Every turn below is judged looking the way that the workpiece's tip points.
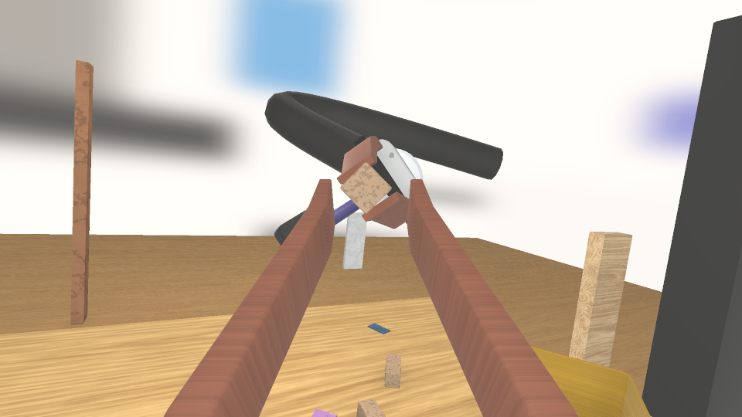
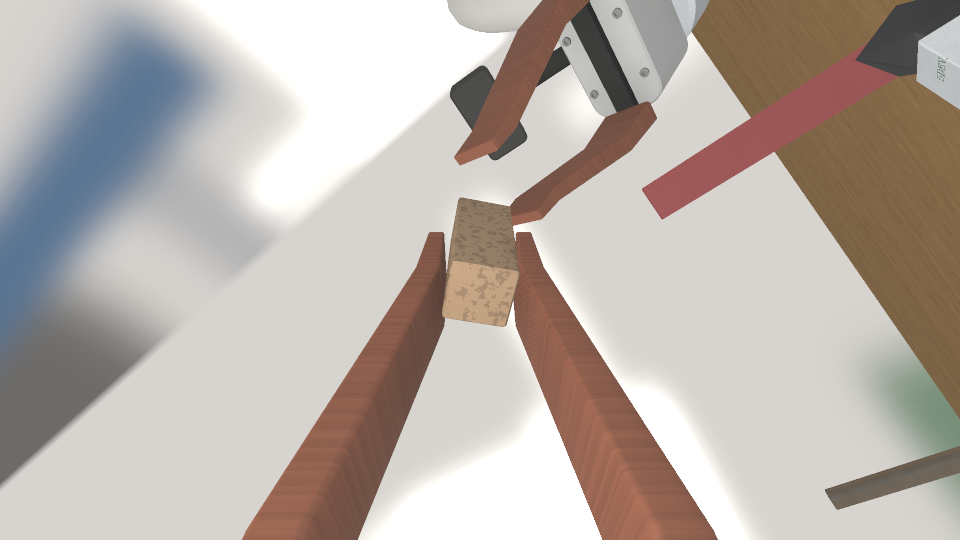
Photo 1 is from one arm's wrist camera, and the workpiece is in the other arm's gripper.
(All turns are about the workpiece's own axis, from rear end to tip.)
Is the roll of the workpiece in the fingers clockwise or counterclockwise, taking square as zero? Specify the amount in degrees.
Clockwise, 11 deg

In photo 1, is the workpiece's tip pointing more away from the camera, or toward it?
Toward

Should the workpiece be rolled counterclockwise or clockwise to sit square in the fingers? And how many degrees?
Counterclockwise, 11 deg
